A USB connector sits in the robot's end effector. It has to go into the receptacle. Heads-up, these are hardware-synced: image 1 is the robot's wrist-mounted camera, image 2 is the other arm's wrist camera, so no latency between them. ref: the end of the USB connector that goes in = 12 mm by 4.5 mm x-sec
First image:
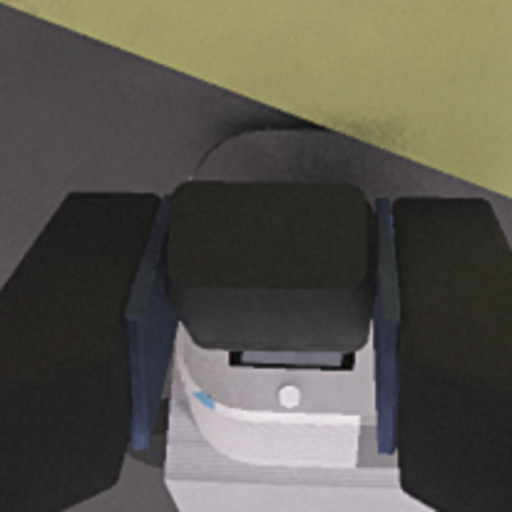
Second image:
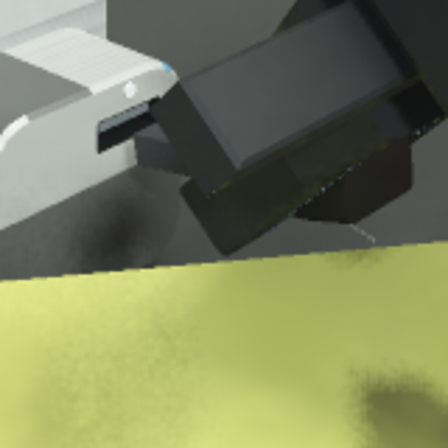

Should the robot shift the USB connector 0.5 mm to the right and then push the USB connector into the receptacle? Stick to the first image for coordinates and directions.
No. Tilt the USB connector's back end 10° further from the camera, pivoting on its leading end. Then make that move, and push it straight in.
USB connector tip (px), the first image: (285, 328)
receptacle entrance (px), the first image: (292, 346)
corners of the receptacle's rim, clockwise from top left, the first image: (230, 321), (355, 325), (354, 371), (227, 366)
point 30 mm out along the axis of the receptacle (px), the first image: (283, 217)
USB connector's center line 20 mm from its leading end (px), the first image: (276, 284)
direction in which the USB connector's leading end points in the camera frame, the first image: [0.01, 0.32, 0.95]
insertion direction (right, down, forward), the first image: [0.00, 0.48, 0.88]
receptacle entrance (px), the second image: (128, 124)
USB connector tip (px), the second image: (164, 134)
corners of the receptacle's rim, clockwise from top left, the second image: (96, 123), (159, 94), (159, 125), (97, 154)
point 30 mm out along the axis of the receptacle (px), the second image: (299, 197)
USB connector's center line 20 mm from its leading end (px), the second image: (278, 158)
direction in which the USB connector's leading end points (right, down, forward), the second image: [-0.71, -0.15, 0.69]
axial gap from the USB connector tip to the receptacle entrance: 6.3 mm
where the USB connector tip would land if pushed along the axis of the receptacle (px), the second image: (130, 120)
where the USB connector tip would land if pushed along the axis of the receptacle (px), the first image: (287, 350)
